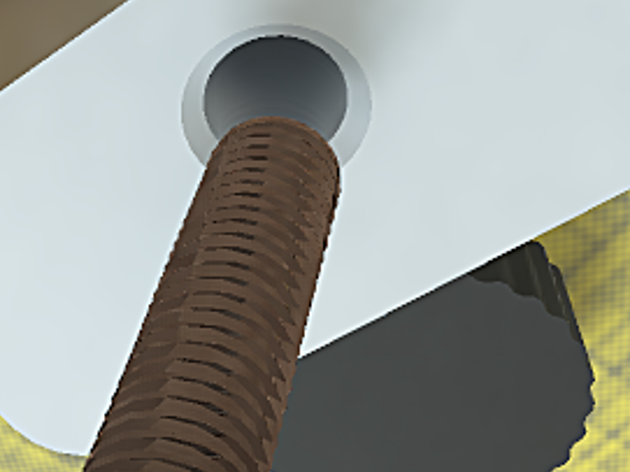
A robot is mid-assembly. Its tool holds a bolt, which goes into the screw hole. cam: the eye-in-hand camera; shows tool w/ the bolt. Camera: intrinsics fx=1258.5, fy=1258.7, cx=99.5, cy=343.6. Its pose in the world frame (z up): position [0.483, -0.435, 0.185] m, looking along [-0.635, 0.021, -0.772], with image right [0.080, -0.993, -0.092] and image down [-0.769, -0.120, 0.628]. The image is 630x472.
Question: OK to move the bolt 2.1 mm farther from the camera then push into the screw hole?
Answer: Not yet. That move goes the wrong way. Swing the bolt's tail end 10 deg right, pivoting on its tip. Move the bolt 2.1 mm closer to the camera. Then guide it straight in.
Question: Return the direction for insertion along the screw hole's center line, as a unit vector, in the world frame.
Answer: [0.00, 0.00, -1.00]
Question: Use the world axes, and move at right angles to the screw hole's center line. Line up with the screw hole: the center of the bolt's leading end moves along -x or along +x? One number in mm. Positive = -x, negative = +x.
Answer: -2.1
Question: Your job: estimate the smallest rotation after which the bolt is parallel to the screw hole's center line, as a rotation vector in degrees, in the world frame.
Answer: [10, 1, 0]
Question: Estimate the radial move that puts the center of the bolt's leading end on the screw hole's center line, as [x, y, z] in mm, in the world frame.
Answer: [2.1, 0.3, 0.0]
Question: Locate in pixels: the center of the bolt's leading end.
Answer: [275, 172]
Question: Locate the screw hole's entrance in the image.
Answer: [275, 112]
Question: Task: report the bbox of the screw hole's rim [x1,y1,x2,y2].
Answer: [202, 45, 348, 174]
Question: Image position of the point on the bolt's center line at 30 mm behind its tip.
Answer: [205, 386]
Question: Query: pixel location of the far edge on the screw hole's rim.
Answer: [277, 174]
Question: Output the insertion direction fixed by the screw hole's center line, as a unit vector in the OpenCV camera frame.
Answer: [0.09, -0.63, 0.77]
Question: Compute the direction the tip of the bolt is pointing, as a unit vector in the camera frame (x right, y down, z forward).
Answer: [0.27, -0.61, 0.75]
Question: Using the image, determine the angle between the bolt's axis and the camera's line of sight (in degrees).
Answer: 32 deg
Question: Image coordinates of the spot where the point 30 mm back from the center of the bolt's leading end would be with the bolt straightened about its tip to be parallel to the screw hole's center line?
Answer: [282, 396]
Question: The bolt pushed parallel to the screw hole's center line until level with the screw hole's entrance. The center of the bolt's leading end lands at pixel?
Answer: [274, 132]
